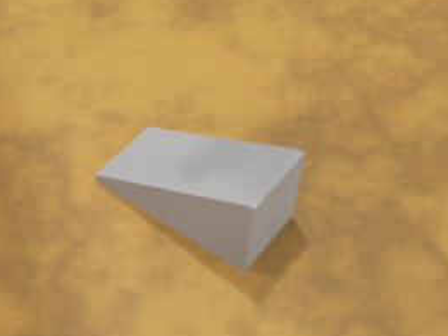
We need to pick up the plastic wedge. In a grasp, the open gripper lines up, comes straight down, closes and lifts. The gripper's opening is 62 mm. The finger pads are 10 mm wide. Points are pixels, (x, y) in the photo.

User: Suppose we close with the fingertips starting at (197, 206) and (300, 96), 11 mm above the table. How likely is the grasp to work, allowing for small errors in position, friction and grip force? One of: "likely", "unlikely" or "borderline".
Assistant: unlikely
